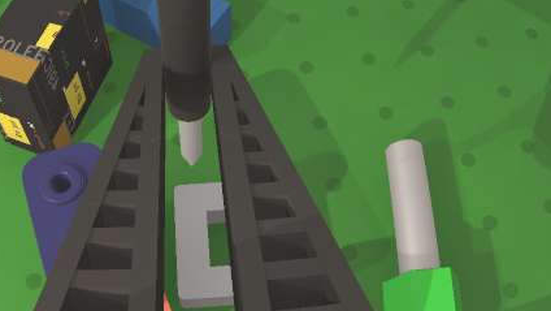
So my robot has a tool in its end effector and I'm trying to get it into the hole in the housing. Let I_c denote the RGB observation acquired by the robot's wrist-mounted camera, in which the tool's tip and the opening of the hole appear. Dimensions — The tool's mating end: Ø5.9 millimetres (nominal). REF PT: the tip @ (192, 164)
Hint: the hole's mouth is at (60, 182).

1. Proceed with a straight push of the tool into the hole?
No. Tilt the tool's top 2° away from the viewer, pivoting on its tip. Move the tool 39 mm to the left and 12 mm away from the viewer. Then push it straight in.

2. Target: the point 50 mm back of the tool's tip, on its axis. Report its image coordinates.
(187, 67)

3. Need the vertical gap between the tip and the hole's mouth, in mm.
10 mm

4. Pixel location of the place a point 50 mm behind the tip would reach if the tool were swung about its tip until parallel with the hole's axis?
(182, 61)

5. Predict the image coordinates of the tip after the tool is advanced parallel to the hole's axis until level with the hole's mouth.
(193, 179)
